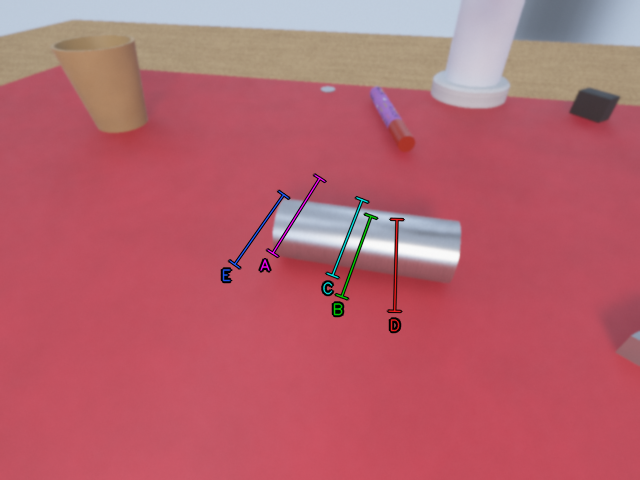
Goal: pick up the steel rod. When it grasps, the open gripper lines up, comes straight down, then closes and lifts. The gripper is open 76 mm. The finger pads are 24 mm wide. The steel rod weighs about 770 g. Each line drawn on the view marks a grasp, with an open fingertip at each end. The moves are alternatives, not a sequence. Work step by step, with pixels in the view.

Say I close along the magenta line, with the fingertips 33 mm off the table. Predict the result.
Open fingertips: (272, 253) and (319, 178)
Way in: clear.
The fingers overlap it by 3 mm from their tips.
They meet a corner or a slope.
That's too steep for friction to hold.
Answer: It slips out of the fingers as they lift.

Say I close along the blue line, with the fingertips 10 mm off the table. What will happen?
Open fingertips: (234, 264) and (283, 194)
Way in: clear.
Between the pads: nothing. They close 5 mm to the side of it.
Answer: The fingers miss it, and close on air.
